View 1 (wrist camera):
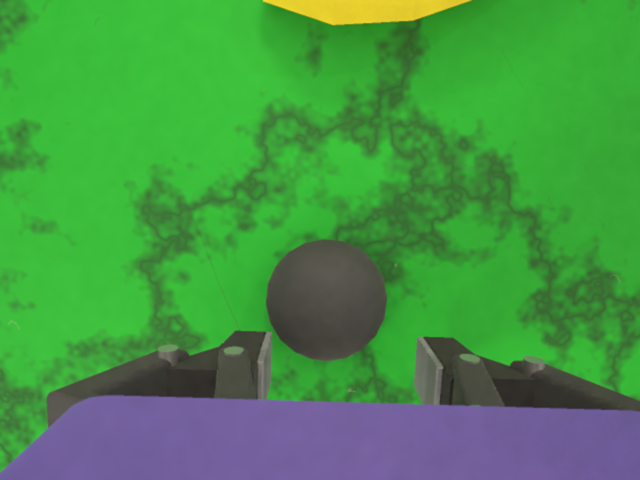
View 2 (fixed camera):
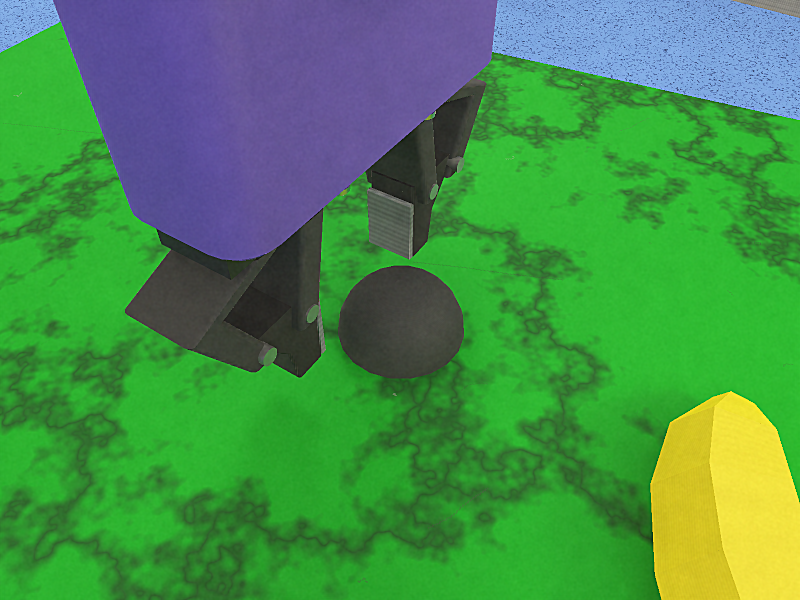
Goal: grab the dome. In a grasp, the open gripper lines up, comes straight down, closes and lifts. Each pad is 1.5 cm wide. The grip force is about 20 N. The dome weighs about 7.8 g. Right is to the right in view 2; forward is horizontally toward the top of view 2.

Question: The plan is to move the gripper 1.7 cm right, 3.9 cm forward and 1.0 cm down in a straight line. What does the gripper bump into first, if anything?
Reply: The dome
